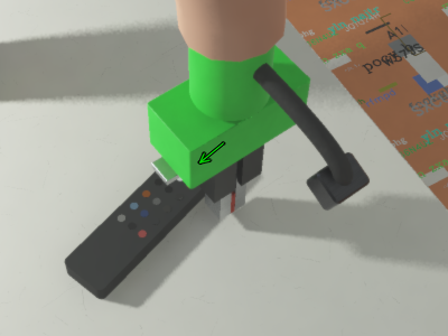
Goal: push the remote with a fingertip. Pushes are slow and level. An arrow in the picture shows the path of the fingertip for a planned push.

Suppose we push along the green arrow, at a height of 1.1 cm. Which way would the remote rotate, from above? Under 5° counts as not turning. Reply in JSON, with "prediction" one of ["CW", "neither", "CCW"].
{"prediction": "neither"}
